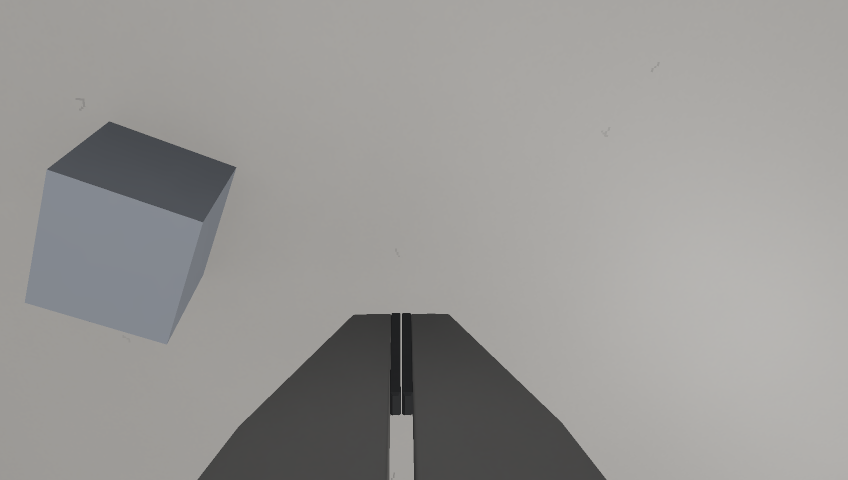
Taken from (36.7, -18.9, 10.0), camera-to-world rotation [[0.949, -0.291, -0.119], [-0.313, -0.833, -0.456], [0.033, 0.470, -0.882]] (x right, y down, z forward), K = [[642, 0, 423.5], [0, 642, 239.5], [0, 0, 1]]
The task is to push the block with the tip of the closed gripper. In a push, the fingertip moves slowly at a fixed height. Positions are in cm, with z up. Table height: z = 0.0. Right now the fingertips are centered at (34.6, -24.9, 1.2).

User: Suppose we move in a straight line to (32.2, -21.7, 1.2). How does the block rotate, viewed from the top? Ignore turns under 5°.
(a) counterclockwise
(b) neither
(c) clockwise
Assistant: a
